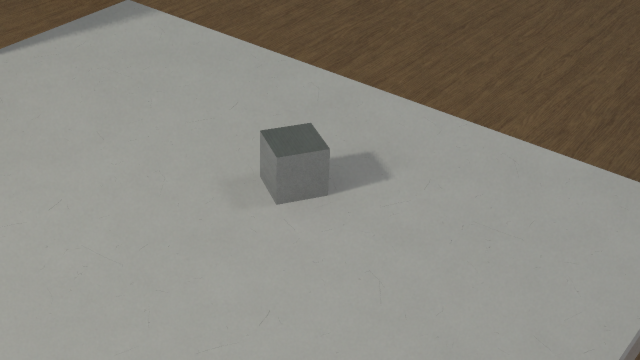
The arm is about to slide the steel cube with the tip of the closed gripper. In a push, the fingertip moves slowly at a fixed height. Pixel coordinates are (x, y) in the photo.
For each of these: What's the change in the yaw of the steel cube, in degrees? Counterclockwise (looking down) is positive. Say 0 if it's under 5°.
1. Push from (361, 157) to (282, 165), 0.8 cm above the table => 58
